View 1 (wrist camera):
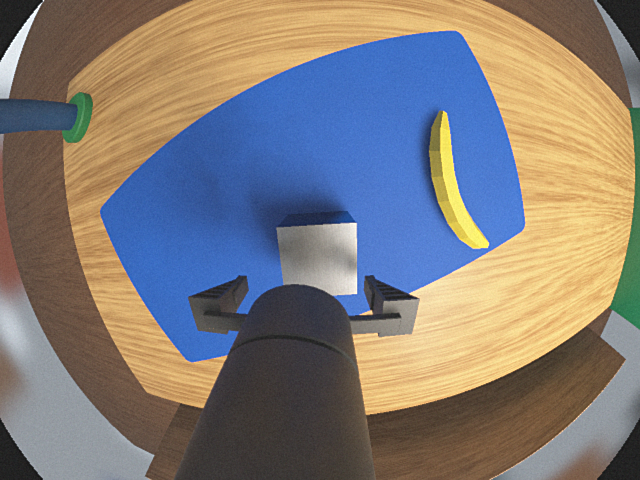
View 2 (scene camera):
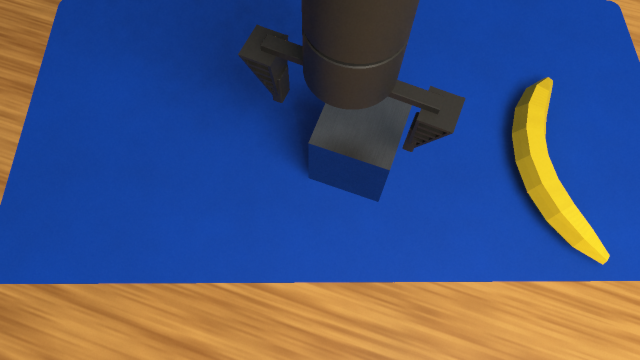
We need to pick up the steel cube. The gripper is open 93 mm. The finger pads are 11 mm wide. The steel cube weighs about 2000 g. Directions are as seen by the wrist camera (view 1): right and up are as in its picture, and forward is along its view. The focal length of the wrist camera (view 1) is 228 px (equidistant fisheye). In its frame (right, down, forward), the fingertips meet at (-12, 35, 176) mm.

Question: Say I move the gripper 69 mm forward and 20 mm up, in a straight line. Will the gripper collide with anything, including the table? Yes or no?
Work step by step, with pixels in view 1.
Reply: Path of the gripper's tip: (304, 284) to (309, 253)
Height above the table: 79 mm to 7 mm
After 66 mm, the body of the gripper hits the steel cube at (281, 270).
Answer: Yes
